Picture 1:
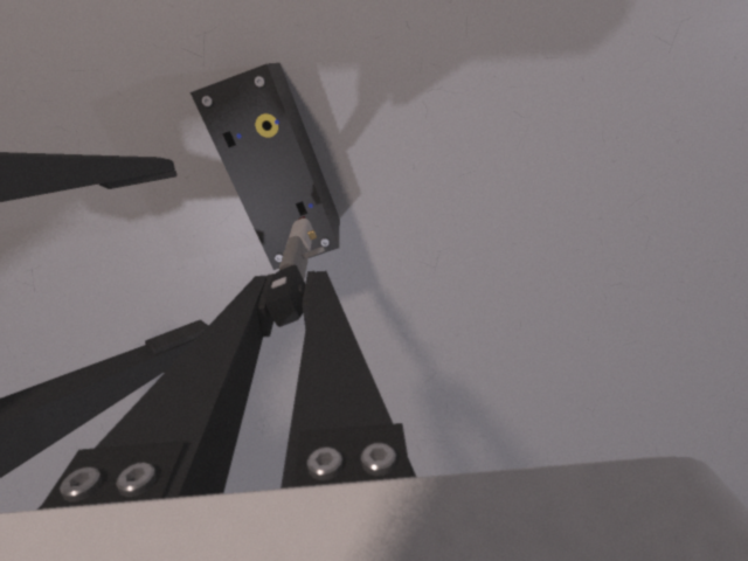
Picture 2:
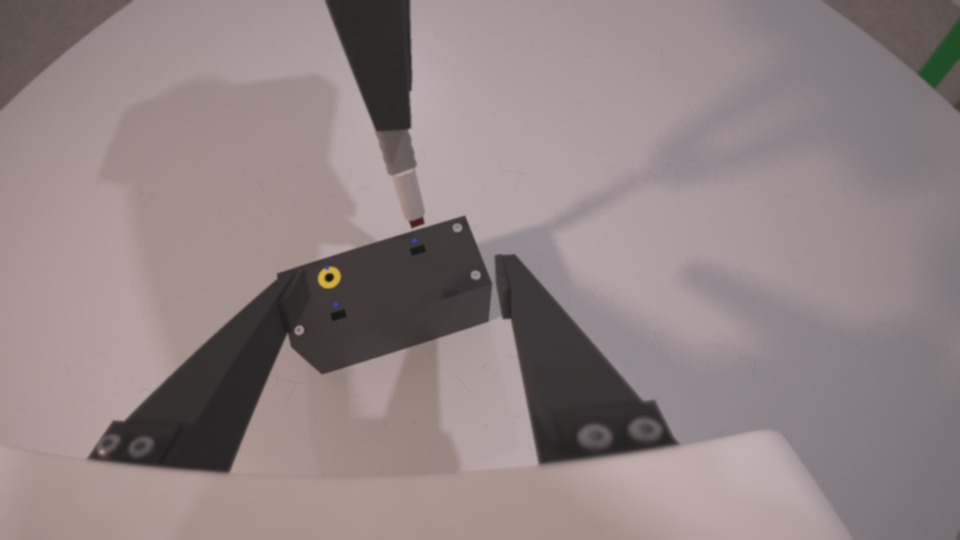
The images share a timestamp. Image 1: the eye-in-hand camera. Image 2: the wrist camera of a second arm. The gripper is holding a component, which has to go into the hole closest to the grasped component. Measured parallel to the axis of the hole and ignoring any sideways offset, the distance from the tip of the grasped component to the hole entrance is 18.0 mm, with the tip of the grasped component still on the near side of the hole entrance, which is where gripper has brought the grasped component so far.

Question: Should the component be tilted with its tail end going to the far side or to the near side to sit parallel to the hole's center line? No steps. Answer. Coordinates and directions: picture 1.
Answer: Far side
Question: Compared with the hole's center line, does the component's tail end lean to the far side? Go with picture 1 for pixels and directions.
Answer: No
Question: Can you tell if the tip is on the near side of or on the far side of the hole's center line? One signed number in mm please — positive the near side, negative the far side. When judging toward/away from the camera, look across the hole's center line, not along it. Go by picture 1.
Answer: -0.4
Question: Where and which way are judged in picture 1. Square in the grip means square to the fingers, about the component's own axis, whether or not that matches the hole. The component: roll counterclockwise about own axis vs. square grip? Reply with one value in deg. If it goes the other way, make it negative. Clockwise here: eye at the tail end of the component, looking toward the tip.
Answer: 18
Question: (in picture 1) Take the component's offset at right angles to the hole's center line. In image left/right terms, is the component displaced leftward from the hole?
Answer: No
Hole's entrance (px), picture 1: (301, 208)
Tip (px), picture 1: (304, 222)
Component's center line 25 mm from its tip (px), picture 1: (300, 239)
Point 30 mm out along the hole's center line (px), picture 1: (296, 229)
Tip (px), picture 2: (417, 223)
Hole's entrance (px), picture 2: (417, 250)
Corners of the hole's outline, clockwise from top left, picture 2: (409, 248), (423, 244), (426, 251), (411, 256)
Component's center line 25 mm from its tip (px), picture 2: (407, 187)
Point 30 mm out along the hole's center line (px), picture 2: (410, 213)
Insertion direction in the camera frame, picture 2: [-0.02, 0.43, 0.90]
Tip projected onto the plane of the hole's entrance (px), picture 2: (420, 244)
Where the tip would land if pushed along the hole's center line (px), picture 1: (307, 211)
